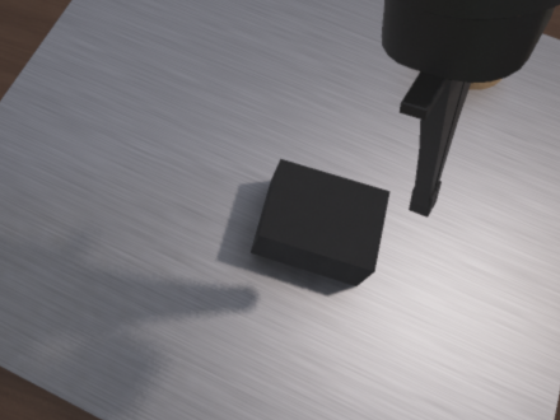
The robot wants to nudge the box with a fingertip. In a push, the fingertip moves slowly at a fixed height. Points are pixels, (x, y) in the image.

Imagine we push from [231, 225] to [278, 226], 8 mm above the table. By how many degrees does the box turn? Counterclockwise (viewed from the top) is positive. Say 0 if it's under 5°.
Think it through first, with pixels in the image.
In the image, it goes mostly right.
The center of mass is at [318, 222]. Projected to the push's height, it's at [314, 227].
The push's line passes through the center of mass.
Pushing right, through the center of mass, slides it with almost no turn.
Answer: 0
